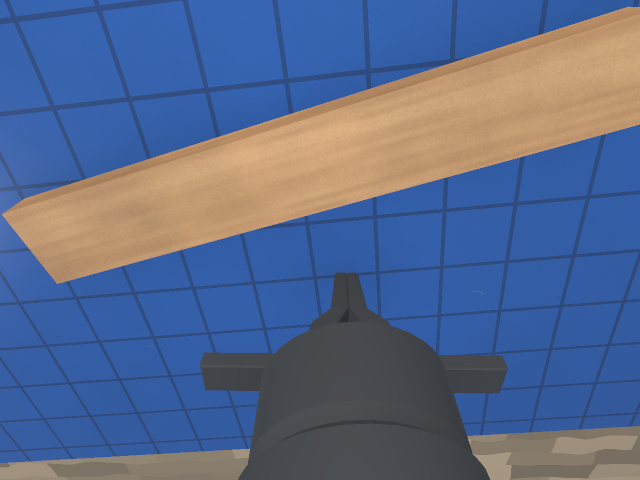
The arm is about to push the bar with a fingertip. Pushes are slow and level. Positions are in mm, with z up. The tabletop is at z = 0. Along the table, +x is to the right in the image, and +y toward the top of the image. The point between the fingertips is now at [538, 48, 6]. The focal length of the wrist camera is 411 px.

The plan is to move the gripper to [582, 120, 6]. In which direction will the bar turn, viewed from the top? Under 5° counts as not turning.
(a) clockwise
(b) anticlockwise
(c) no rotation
b

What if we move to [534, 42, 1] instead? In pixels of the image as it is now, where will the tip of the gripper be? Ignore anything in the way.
[336, 287]
